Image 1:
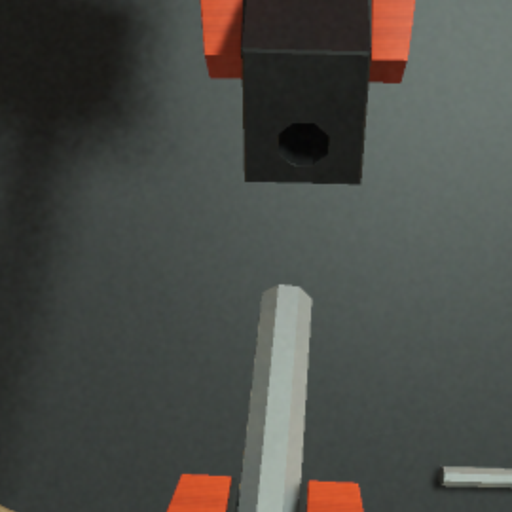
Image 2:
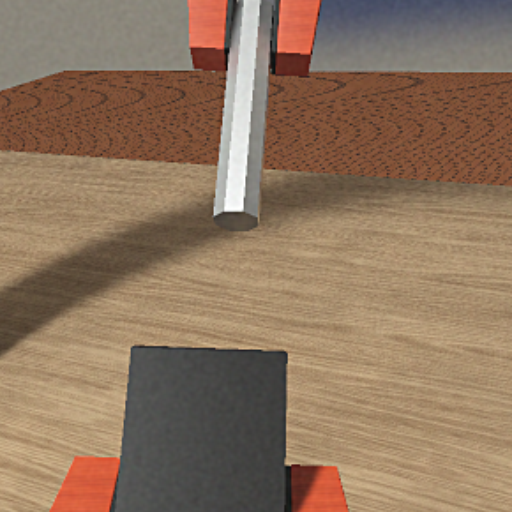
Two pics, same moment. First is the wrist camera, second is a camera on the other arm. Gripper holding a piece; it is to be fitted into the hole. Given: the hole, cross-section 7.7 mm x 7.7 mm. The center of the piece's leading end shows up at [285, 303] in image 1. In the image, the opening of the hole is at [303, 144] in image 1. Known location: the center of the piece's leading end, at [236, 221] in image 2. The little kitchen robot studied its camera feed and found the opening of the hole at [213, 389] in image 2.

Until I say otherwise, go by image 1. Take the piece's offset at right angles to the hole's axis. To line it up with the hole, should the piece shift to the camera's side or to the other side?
the camera's side
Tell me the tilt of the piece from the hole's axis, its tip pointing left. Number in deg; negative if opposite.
-2
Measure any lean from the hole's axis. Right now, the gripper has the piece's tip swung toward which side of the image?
Right
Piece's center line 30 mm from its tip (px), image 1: [269, 487]
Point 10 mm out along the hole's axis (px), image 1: [302, 185]
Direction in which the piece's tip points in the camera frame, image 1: [0.05, -0.67, 0.74]
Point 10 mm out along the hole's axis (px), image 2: [217, 319]
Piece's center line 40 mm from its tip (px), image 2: [254, 12]
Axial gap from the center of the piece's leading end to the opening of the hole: 28.3 mm
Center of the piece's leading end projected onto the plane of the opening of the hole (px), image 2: [227, 402]
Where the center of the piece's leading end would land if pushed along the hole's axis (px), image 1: [290, 174]
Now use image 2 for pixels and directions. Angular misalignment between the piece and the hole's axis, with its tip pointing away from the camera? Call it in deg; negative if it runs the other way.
1
